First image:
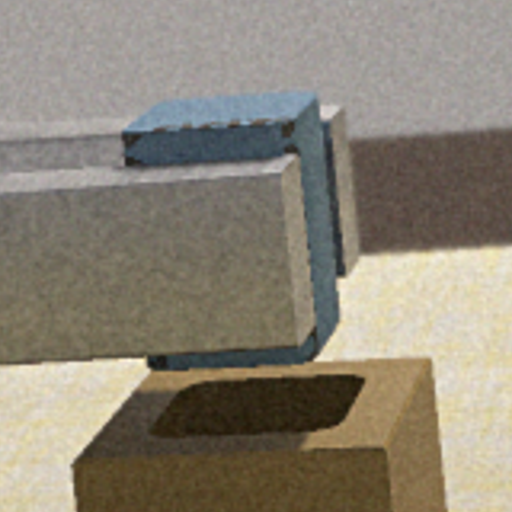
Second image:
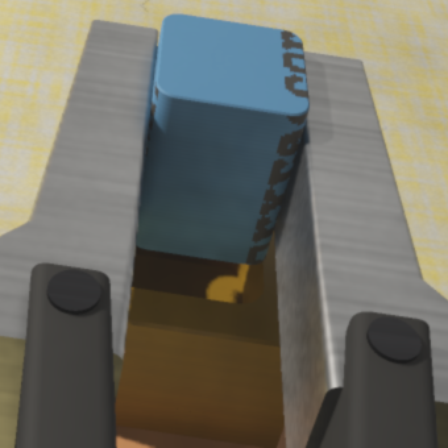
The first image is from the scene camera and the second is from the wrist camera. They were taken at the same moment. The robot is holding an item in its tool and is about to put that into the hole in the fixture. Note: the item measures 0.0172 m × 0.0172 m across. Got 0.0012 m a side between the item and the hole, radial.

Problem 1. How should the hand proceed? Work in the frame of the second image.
It's lined up and straight, so push it straight in.

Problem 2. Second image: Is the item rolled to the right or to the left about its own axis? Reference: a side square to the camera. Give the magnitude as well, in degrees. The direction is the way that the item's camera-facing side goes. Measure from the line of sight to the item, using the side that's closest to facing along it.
7.4° right
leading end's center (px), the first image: [245, 344]
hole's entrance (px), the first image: [259, 405]
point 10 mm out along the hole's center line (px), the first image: [249, 306]
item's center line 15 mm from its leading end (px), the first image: [230, 196]
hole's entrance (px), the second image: [189, 240]
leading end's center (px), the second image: [198, 209]
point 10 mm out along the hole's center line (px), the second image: [202, 184]
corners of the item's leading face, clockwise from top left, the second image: [137, 156], [262, 175], [266, 268], [126, 247]
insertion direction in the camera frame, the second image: [-0.13, 0.81, 0.57]
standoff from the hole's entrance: 6.3 mm
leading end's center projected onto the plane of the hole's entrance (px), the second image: [190, 244]
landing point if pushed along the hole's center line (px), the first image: [252, 405]
